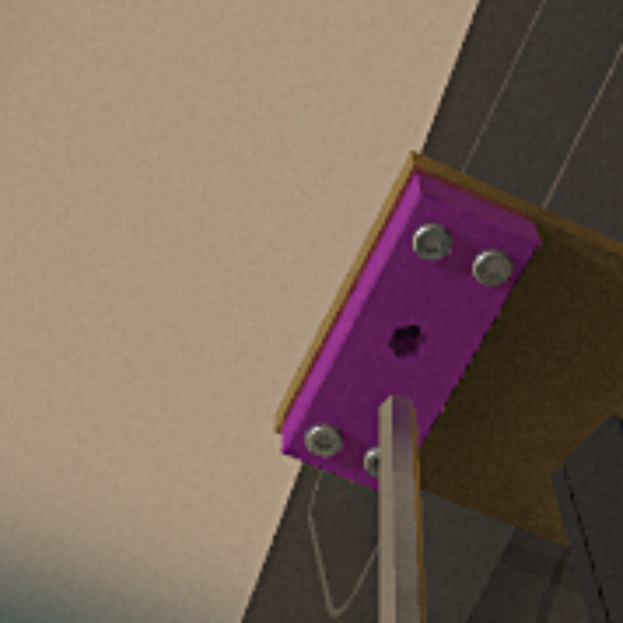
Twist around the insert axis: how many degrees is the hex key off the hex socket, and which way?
14°, clockwise
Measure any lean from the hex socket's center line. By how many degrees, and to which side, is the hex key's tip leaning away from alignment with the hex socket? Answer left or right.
2 degrees, right
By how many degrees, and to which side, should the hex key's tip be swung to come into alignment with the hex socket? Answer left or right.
2 degrees, left
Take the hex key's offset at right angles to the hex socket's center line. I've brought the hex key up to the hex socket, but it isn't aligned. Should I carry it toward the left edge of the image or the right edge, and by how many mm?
The right edge, 2 mm
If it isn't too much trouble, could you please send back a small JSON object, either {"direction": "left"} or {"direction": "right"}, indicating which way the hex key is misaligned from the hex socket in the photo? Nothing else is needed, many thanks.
{"direction": "left"}
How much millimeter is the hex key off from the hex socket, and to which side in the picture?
2 mm to the left
